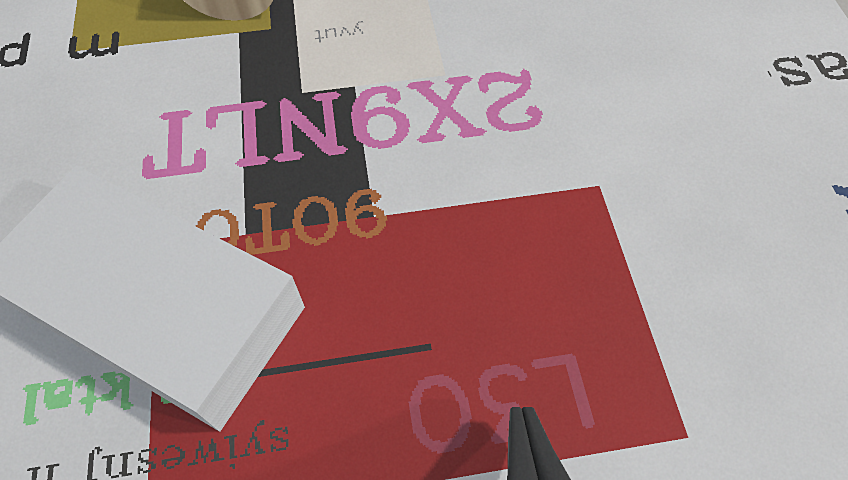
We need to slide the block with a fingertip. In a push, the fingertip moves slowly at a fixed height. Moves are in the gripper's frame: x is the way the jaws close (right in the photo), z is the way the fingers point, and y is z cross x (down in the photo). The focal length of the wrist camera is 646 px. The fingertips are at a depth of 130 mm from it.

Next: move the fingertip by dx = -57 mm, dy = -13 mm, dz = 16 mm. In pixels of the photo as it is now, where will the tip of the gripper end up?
(249, 325)

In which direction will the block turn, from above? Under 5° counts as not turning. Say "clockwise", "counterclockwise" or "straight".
straight
